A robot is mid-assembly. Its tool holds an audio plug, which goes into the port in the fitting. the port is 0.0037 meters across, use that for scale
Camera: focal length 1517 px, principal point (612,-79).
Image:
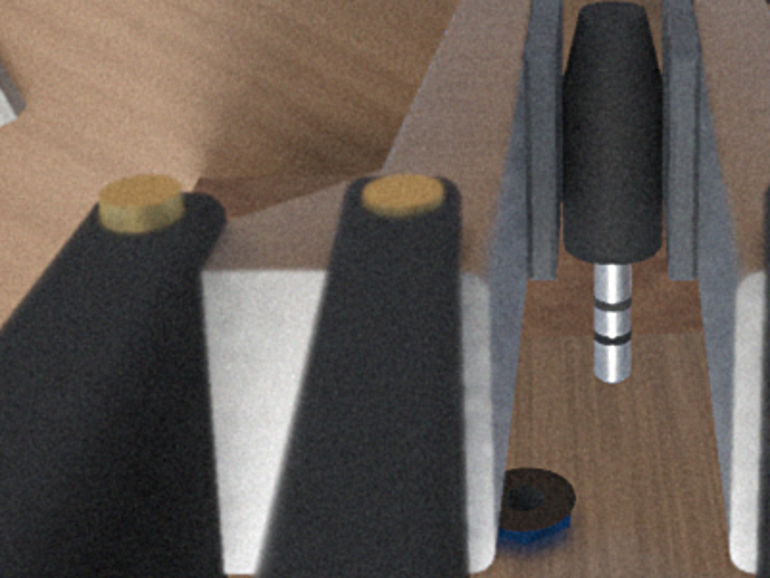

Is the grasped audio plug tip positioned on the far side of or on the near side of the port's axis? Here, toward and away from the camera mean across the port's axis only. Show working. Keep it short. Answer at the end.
Tip at (612,376), port at (524,498)
Gap along the axis ≈ 10.1 mm
Pushed straight in, it lands at (612,468)
Its miss has a component of 28.0 px to the far side
Scale that way ≈ 6.43 px/mm
Offset = 28.0 / 6.43 = 4.4 mm
Answer: far side

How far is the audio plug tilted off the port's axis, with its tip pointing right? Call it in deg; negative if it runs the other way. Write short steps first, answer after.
Tip at (612,376)
30 mm back along its center line: (612,80)
If it were straight, that would be at (612,80)
The difference has a component of 0.0 px left
At about 11.07 px/mm, that's 0.0 / 11.07 = 0.0 mm
Its back end leans asin(0.0 / 30) = 0° that way
Answer: 0

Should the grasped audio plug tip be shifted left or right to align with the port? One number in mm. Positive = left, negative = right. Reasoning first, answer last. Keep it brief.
Tip at (612,376), port at (524,498)
Gap along the axis ≈ 10.1 mm
Pushed straight in, it lands at (612,468)
Its miss has a component of 87.9 px right
Scale that way ≈ 10.47 px/mm
Offset = 87.9 / 10.47 = 8.4 mm
Answer: 8.4
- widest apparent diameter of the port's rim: 40 px
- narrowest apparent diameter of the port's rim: 25 px
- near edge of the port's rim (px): (524,511)
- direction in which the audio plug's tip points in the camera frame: [0.00, 0.97, 0.26]
